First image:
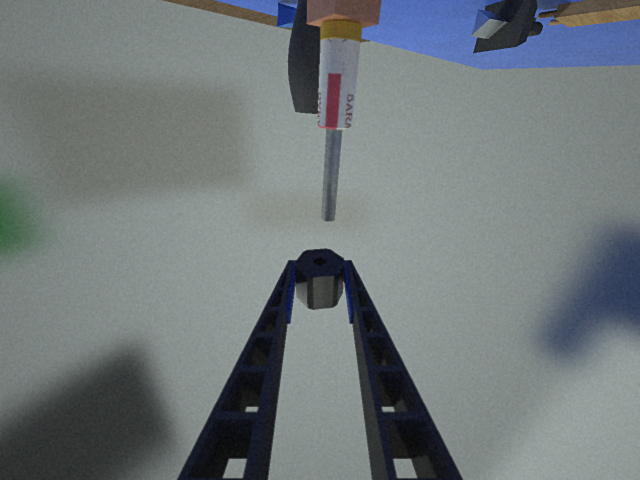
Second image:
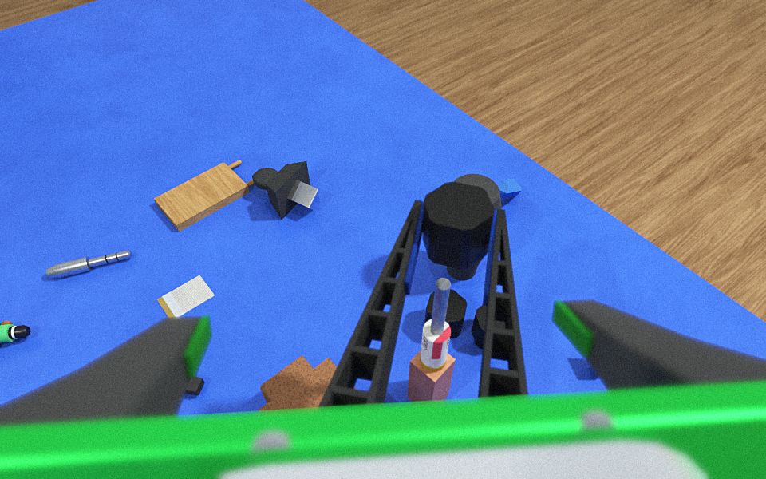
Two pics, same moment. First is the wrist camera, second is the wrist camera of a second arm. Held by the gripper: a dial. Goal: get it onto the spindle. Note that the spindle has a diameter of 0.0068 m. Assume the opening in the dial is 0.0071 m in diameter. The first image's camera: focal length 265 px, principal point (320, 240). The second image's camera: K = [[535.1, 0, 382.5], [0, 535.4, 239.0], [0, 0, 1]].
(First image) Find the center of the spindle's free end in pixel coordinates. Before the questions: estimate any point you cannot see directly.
(327, 218)

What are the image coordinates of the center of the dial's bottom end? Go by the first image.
(319, 261)

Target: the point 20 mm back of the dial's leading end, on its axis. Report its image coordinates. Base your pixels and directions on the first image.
(319, 289)

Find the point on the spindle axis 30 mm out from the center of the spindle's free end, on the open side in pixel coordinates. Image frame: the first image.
(324, 269)

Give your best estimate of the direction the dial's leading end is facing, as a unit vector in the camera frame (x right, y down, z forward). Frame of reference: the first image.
[0.01, -0.85, -0.53]

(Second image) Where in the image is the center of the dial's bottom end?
(455, 245)

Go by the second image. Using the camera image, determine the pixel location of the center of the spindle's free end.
(443, 283)

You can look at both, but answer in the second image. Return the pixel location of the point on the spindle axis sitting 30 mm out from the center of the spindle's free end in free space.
(449, 241)

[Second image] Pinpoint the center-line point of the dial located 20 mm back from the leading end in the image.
(458, 210)

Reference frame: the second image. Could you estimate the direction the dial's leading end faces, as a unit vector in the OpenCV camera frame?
[0.04, 0.69, 0.73]

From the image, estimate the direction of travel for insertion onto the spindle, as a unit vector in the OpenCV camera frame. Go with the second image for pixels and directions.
[0.01, 0.64, 0.77]

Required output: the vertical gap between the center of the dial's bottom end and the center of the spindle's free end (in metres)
0.0262 m

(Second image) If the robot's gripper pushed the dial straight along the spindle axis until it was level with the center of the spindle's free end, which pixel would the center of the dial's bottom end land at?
(449, 281)

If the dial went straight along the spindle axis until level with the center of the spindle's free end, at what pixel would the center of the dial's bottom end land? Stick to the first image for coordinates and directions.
(322, 216)

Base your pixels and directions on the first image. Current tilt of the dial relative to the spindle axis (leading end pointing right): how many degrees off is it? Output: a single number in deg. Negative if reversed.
-2

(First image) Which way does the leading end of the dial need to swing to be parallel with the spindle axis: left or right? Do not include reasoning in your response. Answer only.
right

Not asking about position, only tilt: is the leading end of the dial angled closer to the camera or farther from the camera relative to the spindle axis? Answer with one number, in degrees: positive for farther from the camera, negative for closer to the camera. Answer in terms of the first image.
-3

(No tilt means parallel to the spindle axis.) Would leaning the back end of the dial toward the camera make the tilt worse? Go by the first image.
No

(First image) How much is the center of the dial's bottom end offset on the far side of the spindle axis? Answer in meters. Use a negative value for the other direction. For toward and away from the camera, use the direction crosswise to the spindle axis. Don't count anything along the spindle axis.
0.0019
